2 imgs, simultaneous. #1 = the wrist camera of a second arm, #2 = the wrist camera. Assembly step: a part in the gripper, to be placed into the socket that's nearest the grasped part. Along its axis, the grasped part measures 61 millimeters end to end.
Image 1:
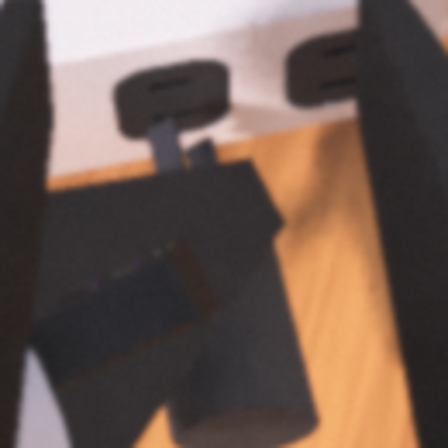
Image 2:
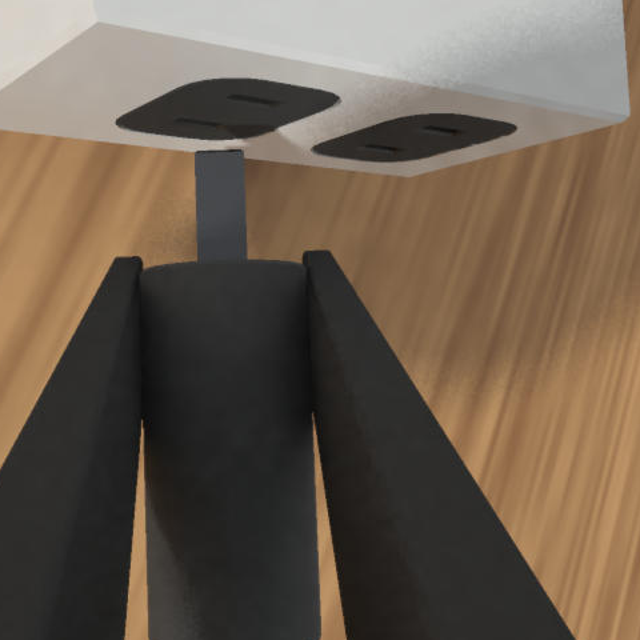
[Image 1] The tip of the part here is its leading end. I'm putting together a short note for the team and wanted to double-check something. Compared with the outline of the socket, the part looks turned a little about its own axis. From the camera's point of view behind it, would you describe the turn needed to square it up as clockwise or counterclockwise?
Clockwise
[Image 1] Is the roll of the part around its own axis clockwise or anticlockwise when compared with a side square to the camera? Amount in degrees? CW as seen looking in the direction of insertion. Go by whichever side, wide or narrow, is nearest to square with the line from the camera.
anticlockwise, 31 degrees
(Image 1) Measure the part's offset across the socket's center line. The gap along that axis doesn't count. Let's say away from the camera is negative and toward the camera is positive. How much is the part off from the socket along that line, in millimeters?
-1.9 mm
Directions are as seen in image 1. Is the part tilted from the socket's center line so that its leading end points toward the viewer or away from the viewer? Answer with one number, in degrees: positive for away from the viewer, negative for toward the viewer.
0
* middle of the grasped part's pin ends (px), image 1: (179, 132)
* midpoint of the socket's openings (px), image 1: (173, 101)
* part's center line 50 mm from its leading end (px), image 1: (234, 373)
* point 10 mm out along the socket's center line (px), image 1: (182, 145)
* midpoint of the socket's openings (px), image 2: (225, 113)
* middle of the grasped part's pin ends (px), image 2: (219, 161)
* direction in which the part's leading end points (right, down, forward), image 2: [-0.03, -1.00, 0.09]
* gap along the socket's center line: 6.1 mm
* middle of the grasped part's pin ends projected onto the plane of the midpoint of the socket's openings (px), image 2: (217, 116)
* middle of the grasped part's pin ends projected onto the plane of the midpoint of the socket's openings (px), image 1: (174, 106)
